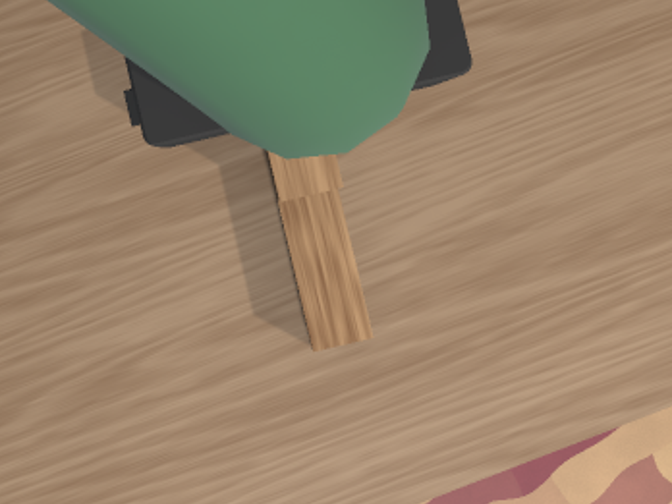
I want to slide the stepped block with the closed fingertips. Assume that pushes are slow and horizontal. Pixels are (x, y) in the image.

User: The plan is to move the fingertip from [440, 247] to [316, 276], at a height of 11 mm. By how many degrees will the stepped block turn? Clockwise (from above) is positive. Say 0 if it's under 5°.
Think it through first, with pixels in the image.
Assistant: In the image, it goes mostly left.
The center of mass is at [311, 208].
The push's line passes below the center of mass.
Pushing left, below the center of mass, turns it clockwise.
Answer: 27
